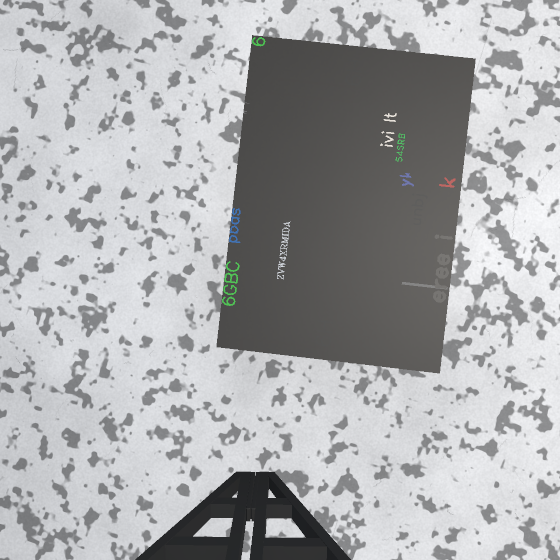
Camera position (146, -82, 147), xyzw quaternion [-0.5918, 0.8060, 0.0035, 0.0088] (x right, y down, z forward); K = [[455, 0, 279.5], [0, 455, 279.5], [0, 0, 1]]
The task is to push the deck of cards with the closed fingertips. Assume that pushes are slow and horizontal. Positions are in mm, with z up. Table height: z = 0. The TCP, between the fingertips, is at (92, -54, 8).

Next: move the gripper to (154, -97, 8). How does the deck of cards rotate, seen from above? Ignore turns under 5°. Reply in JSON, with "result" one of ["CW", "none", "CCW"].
{"result": "none"}

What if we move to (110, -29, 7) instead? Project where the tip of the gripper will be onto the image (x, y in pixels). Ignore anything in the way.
(160, 445)

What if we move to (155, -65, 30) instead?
(216, 266)

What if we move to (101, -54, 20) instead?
(243, 466)
